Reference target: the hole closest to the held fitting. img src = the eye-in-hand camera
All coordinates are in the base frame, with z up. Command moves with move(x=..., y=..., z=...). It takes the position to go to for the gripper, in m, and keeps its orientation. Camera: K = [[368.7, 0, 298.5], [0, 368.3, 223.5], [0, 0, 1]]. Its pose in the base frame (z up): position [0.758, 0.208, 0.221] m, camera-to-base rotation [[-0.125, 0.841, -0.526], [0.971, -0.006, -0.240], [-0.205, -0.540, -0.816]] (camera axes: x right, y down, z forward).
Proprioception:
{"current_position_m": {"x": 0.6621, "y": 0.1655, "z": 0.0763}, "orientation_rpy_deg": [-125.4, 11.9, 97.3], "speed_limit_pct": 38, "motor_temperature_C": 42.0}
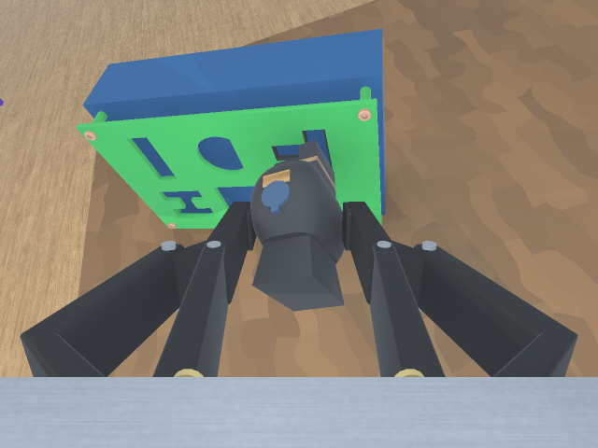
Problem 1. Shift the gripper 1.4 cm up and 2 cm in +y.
move(x=0.6621, y=0.1855, z=0.0903)
